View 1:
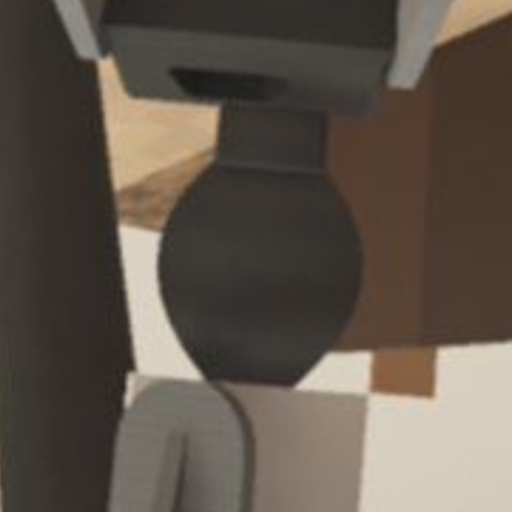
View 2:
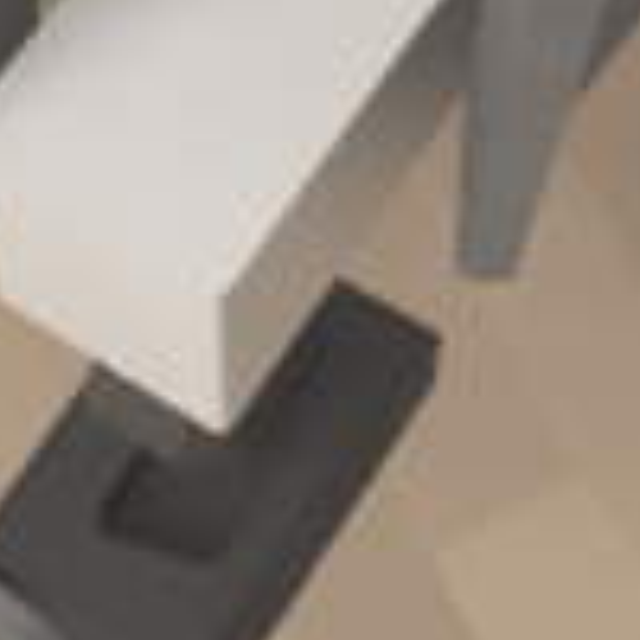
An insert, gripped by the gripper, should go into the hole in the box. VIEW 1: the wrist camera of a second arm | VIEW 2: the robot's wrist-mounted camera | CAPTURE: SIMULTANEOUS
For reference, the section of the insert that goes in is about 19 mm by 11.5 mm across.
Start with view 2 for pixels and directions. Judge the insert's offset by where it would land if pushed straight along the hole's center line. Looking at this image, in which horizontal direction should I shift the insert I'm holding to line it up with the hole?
To the left.
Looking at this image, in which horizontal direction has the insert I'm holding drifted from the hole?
To the right.
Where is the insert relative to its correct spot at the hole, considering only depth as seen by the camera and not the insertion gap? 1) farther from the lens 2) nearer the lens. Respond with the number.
1
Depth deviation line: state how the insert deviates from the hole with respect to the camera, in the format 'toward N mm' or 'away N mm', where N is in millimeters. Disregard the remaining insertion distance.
away 6 mm
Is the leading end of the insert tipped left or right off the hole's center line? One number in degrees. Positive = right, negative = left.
-2
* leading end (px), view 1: (273, 117)
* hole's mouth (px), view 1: (228, 86)
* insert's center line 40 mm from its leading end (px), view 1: (252, 345)
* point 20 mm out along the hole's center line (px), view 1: (216, 194)
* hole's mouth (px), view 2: (199, 474)
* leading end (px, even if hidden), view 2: (241, 391)
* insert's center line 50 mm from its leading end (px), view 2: (240, 163)
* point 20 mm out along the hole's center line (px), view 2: (186, 403)
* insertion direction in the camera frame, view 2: [0.02, 0.35, 0.94]
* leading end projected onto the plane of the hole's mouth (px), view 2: (243, 409)
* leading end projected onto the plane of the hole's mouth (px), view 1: (275, 91)
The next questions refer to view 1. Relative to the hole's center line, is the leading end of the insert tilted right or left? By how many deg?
0 degrees
